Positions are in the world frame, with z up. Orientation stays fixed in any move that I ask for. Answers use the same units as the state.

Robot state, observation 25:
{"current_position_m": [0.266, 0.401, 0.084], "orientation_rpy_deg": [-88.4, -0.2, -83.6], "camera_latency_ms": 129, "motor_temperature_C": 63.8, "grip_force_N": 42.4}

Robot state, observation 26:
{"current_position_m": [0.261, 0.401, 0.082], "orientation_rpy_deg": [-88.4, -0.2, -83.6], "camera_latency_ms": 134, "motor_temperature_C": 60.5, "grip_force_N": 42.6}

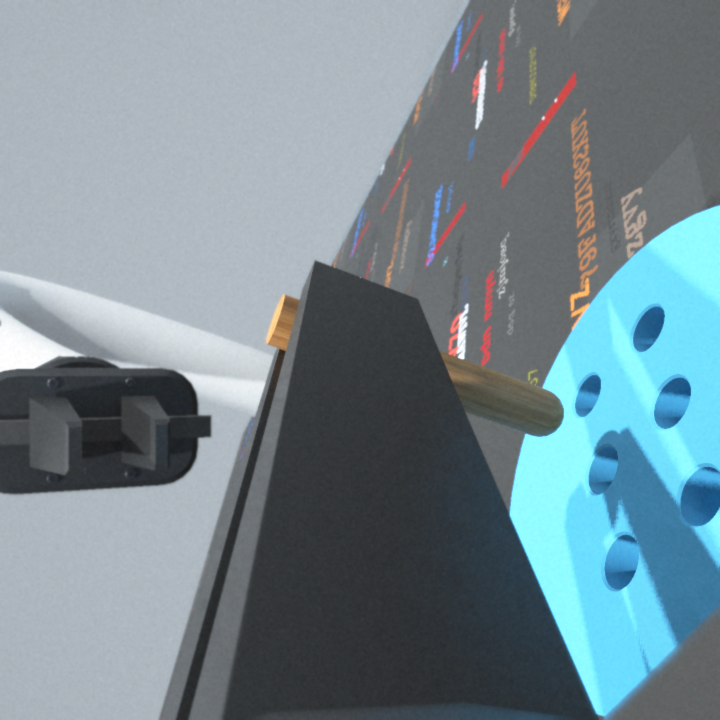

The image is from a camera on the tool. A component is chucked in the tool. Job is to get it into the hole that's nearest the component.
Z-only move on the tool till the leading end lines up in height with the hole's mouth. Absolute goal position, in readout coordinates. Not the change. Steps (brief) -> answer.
Now at [0.261, 0.401, 0.082]
Move by [0.000, 0.000, -0.010]
x: 0.261 + 0.000 = 0.261
y: 0.401 + 0.000 = 0.401
z: 0.082 - 0.010 = 0.072
Answer: [0.261, 0.401, 0.072]

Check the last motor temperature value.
60.5 C

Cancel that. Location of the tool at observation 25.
[0.266, 0.401, 0.084]
